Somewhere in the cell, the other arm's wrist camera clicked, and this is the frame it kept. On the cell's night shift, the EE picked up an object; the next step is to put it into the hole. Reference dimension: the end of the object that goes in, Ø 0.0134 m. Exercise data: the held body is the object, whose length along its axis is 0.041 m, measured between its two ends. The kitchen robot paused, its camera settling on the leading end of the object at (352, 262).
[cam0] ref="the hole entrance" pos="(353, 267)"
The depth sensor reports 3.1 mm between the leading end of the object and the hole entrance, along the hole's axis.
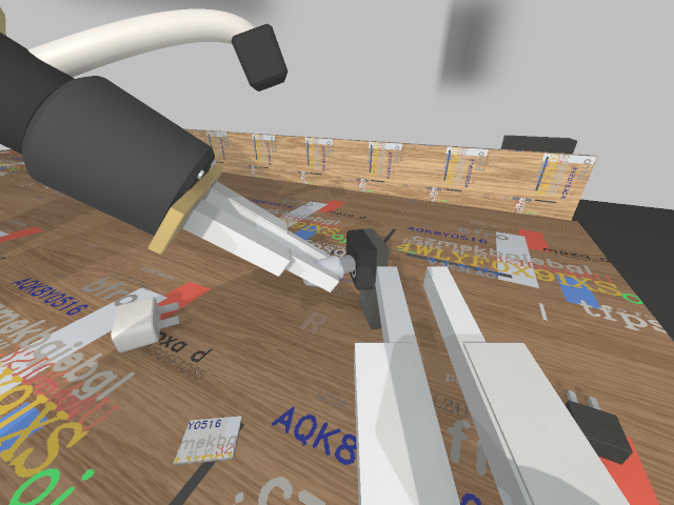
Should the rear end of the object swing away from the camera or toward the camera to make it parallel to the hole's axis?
away
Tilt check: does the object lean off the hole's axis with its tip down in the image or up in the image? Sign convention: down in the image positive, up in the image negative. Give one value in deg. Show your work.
Tip at (352, 262)
20 mm back along its center line: (330, 269)
If it were straight, that would be at (327, 264)
The difference has a component of 4.8 px down in the image
At about 1.3 px/mm, that's 4.8 / 1.3 = 3.7 mm
Its rear end leans asin(3.7 / 20) = 11° that way, so its tip points up in the image
=> -11
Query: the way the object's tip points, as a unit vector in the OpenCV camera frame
[0.85, -0.24, 0.46]
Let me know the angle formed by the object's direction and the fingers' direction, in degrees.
42 deg
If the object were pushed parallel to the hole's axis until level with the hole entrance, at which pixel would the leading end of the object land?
(356, 262)
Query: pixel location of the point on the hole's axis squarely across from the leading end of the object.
(349, 267)
